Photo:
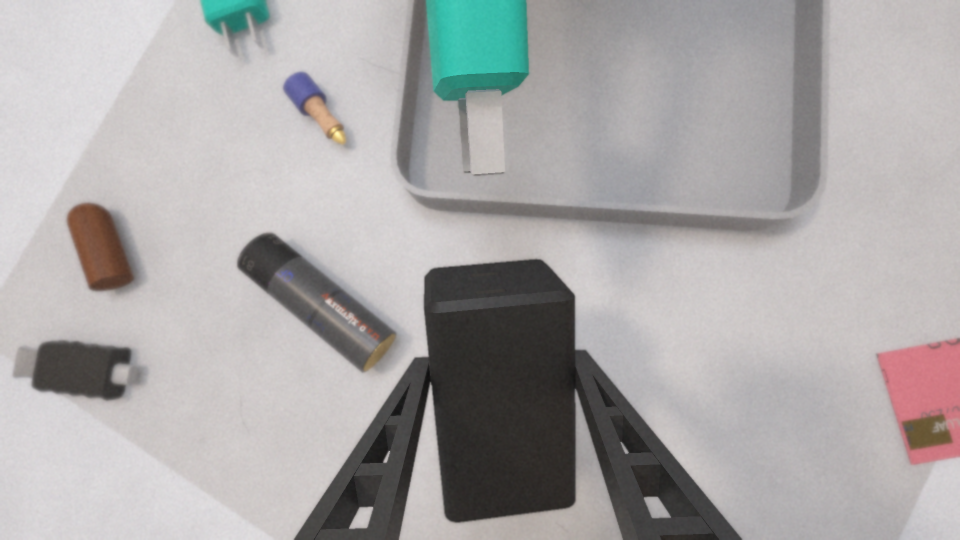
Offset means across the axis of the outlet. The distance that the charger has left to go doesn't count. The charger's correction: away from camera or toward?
Away from the camera.
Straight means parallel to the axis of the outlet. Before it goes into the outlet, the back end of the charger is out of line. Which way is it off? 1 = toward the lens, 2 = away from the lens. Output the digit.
2
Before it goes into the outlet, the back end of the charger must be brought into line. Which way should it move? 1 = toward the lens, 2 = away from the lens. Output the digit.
1
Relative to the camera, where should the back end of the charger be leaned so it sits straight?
Toward the camera
